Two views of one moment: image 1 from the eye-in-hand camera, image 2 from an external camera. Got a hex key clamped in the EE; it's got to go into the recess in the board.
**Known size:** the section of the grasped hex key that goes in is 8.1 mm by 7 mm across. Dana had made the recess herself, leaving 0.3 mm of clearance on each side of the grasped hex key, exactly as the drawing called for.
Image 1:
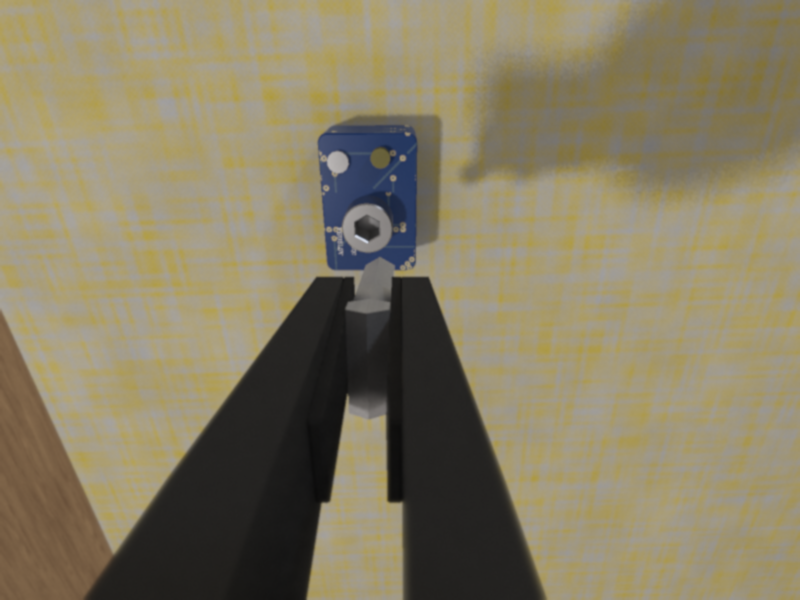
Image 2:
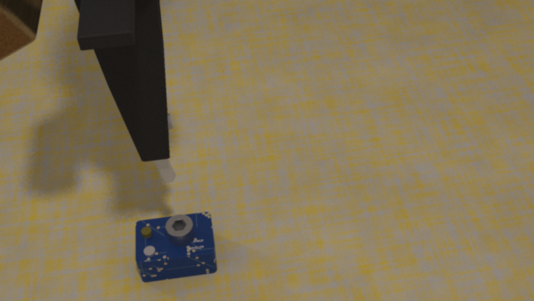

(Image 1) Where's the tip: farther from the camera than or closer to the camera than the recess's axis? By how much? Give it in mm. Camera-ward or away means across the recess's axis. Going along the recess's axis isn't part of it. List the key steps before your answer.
Image 1: tip at (380, 272), recess at (367, 228)
Image 2: tip at (169, 177), recess at (179, 224)
Let g be the gap along the axis, d the offset away from image 1's camera, and s the offset to the right in image 1
s ≈ 5.3 mm
In image 1 it looks 9.8 mm out along the axis: 0.31 g + 0.95 d - 0.05 s = 9.8
In image 2 it looks 26.4 mm out along the axis: 0.61 g - 0.22 d + 0.76 s = 26.4
Solving: g = 36.2 mm, d = -1.2 mm
=> Closer, 1.2 mm
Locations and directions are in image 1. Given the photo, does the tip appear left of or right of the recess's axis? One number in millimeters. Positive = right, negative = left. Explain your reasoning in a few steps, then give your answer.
Tip at (380, 272), recess at (367, 228)
Gap along the axis ≈ 36.2 mm
Pushed straight in, it lands at (384, 227)
Its miss has a component of 16.9 px right
Scale that way ≈ 3.17 px/mm
Offset = 16.9 / 3.17 = 5.3 mm
=> 5.3
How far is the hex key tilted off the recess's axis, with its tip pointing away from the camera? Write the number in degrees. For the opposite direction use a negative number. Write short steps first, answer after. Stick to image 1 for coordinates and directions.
If it were straight, the hex key would be seen about 23° from end-on
It's seen about 13° from end-on
Its back end leans 23 - 13 = 10° closer to the camera, so its tip points farther from the camera
=> 10
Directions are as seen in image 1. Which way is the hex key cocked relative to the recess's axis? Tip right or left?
Right
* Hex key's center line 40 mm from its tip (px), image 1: (369, 326)
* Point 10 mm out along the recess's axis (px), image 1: (365, 239)
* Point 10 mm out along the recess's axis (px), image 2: (176, 214)
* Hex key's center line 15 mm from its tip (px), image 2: (161, 160)
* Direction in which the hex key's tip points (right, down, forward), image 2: [0.20, 0.65, 0.74]
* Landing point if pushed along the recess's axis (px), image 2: (178, 217)
